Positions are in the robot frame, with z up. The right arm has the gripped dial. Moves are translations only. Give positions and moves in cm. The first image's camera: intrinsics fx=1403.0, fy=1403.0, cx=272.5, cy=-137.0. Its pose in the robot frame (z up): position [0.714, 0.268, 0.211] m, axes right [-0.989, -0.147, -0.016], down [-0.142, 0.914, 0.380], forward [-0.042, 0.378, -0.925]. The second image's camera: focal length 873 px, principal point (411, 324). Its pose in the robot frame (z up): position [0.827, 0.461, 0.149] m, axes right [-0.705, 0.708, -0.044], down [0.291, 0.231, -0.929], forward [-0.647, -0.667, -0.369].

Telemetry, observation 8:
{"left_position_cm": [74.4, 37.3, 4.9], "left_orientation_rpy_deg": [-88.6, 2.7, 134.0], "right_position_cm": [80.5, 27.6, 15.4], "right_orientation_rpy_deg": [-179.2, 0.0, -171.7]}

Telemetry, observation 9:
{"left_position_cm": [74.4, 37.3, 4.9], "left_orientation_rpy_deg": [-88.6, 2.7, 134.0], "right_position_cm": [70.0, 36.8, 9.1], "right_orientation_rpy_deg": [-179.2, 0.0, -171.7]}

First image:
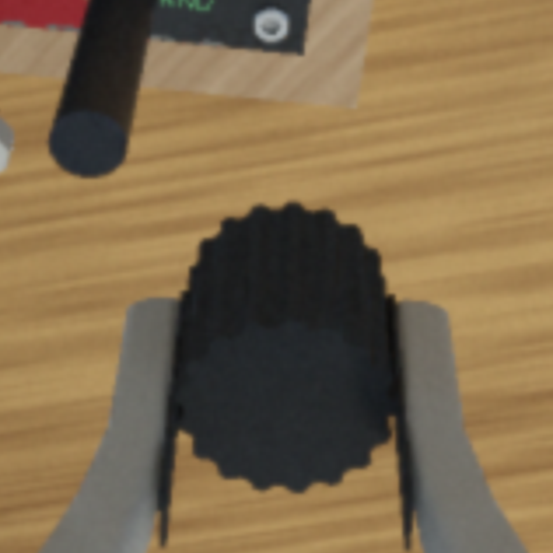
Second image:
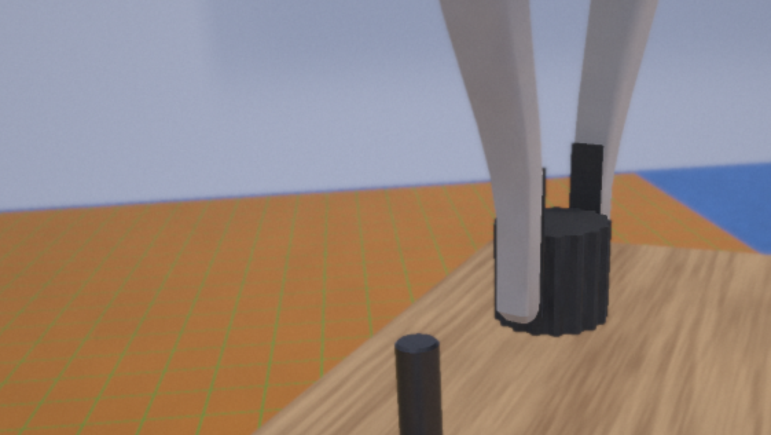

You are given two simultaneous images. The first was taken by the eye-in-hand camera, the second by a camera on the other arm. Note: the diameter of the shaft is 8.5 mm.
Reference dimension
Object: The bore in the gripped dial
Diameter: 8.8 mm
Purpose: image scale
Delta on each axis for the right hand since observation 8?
[-10.5, 9.2, -6.3]
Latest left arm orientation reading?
[-88.6, 2.7, 134.0]
